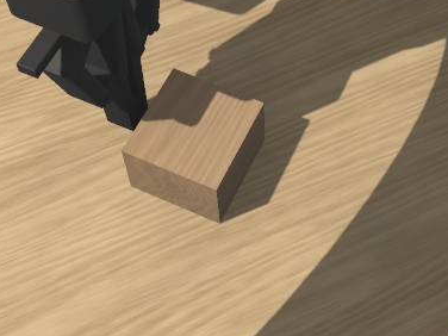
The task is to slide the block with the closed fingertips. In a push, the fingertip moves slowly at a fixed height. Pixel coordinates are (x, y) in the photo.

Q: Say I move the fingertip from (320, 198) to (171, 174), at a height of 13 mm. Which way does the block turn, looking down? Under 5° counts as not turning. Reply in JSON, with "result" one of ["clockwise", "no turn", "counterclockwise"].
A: {"result": "clockwise"}
